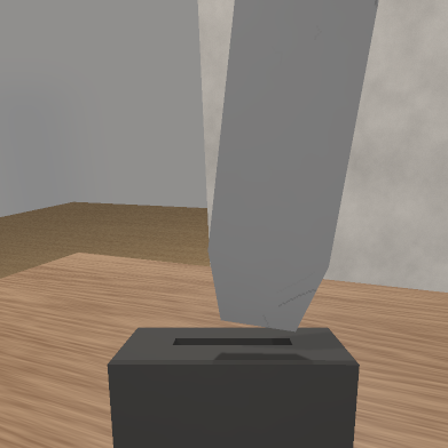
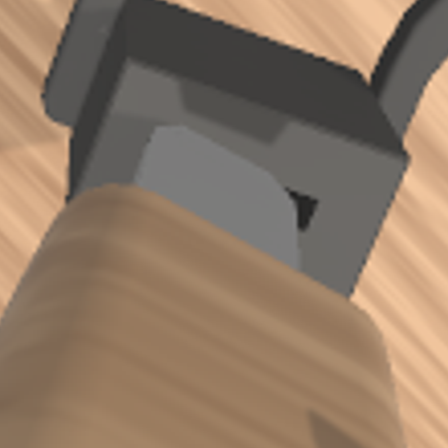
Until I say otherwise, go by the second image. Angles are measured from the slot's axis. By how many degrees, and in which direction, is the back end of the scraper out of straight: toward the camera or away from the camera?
6°, toward the camera

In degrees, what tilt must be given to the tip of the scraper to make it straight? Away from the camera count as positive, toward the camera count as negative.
-6°

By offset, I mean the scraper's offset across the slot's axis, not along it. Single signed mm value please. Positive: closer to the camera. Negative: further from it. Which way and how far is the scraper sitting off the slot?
4.7

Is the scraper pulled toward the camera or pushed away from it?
pulled

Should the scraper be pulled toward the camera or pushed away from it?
pushed

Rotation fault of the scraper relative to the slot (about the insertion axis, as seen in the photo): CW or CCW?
CW

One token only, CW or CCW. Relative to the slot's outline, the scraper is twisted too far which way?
CW

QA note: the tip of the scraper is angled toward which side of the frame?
Right
